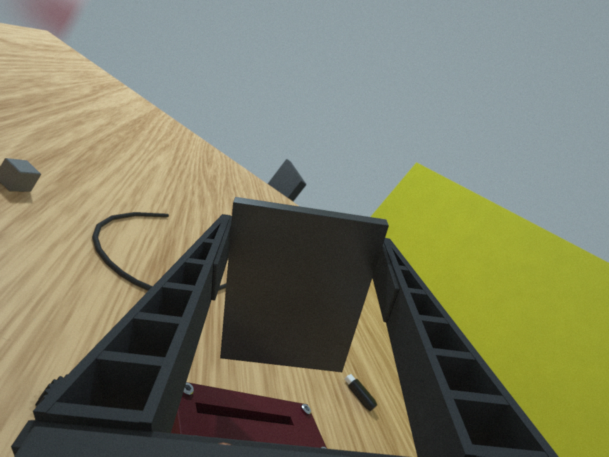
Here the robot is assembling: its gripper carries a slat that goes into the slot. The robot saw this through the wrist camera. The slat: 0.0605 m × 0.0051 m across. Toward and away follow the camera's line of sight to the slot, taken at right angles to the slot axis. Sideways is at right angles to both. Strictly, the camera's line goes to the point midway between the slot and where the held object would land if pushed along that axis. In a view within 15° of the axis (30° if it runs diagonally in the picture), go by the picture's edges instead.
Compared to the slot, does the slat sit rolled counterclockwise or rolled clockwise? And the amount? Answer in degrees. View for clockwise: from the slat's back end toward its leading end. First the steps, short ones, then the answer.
Across its leading end, its midline runs from (220, 354) to (341, 368)
Matched to the slot, that would run from (221, 374) to (335, 350)
So it's rolled about 22° clockwise
Answer: clockwise, 22°
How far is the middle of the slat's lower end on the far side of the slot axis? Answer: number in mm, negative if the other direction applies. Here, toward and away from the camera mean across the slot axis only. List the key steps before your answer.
Leading end at (282, 361), slot at (248, 414)
Gap along the axis ≈ 31.0 mm
Pushed straight in, it lands at (245, 403)
Its miss has a component of 5.5 px away from the camera
Scale that way ≈ 1.27 px/mm
Offset = 5.5 / 1.27 = 4.3 mm
Answer: 4.3
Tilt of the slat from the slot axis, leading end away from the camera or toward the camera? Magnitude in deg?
away, 25°
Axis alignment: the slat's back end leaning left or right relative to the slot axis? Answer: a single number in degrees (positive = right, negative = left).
-20
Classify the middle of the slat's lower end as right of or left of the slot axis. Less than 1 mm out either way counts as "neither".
left
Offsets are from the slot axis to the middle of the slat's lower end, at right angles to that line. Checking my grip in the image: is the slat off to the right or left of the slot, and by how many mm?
Left, 4.9 mm
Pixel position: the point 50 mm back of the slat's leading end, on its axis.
(297, 282)
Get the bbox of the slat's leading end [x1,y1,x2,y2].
[219, 350, 342, 372]
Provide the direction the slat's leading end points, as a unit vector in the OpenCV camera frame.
[-0.17, 0.86, 0.49]
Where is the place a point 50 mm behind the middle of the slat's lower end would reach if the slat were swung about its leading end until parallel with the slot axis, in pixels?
(346, 288)
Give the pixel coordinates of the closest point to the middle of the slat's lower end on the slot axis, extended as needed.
(286, 372)
